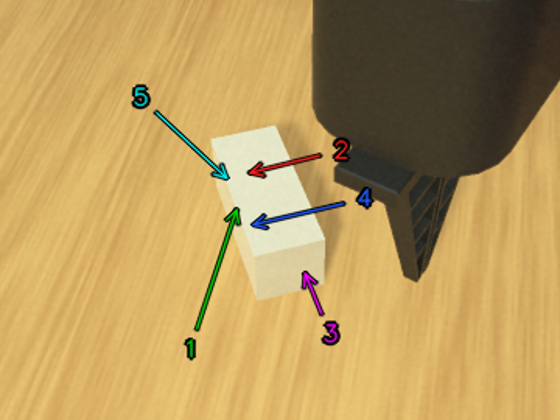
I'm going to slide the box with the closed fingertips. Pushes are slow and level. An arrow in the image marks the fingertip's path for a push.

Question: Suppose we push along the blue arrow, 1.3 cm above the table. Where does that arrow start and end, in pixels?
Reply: From (343, 203) to (253, 224)

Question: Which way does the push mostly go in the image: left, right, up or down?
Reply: left

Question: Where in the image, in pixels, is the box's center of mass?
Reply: (266, 210)

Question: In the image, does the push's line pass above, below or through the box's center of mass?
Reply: Below it

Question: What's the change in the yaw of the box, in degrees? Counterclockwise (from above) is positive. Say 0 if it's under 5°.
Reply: -44
